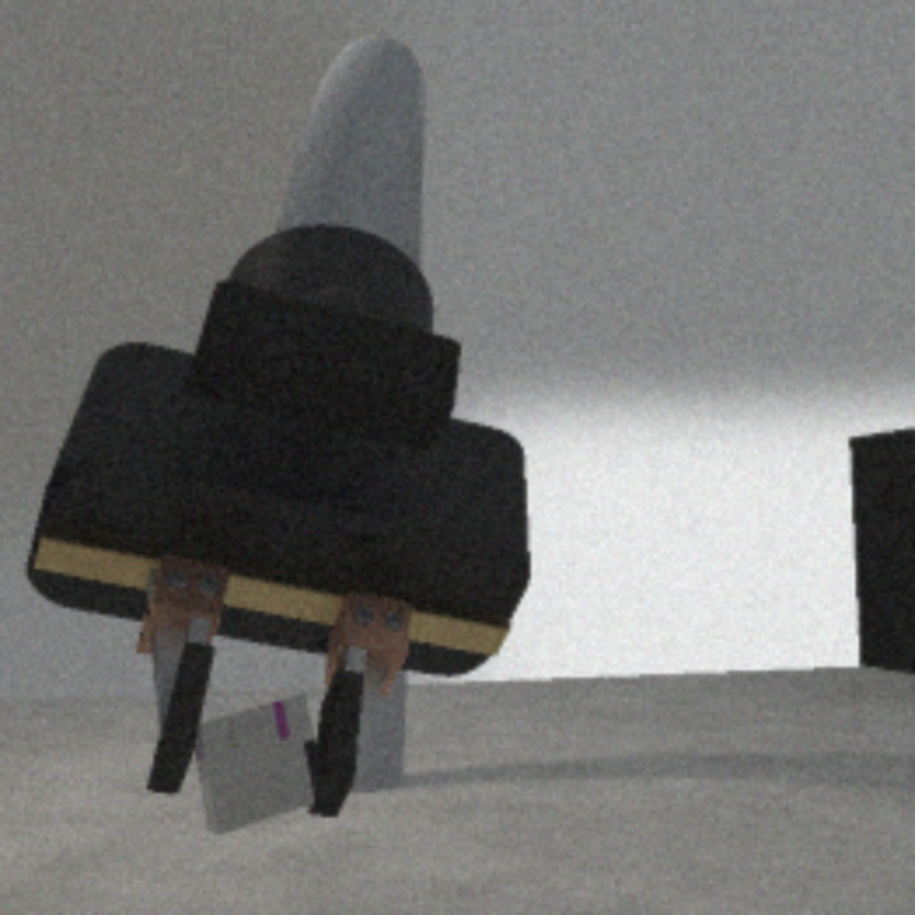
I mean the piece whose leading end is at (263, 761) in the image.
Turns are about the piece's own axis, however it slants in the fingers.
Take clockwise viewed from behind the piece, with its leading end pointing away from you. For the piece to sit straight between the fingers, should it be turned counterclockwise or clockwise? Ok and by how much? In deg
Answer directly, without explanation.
counterclockwise, 25 degrees

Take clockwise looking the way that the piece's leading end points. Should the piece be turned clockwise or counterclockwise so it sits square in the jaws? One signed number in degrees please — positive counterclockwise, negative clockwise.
+25
